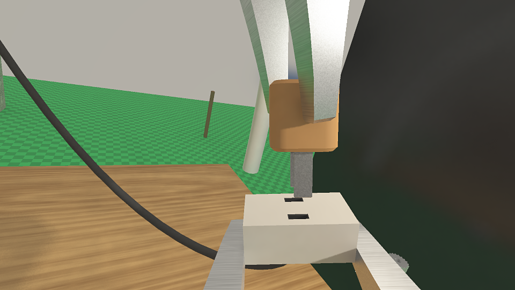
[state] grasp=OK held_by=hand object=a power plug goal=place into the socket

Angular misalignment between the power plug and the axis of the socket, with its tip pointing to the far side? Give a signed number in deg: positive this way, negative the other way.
-11

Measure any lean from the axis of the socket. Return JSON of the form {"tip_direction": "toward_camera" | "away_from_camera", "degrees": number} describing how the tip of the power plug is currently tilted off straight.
{"tip_direction": "toward_camera", "degrees": 11}
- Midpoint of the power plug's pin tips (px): (300, 191)

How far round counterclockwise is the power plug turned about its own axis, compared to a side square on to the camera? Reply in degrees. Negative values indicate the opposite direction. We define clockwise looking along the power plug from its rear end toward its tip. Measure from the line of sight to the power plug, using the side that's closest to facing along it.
+8
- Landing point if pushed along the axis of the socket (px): (299, 217)

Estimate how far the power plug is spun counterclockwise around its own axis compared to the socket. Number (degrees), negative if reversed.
-2

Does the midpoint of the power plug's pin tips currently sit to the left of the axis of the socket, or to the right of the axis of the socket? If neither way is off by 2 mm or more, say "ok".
ok
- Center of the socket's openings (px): (295, 207)

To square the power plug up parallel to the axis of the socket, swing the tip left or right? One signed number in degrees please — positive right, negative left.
-1

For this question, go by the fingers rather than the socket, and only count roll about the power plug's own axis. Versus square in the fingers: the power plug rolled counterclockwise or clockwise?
Clockwise
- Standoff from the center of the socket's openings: 11.3 mm
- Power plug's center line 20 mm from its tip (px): (300, 139)

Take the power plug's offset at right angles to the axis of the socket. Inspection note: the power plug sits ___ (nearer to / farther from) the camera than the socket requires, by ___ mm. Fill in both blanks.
Nearer to, 6.7 mm
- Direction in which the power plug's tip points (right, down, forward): [0.01, 0.99, 0.13]
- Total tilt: 11°
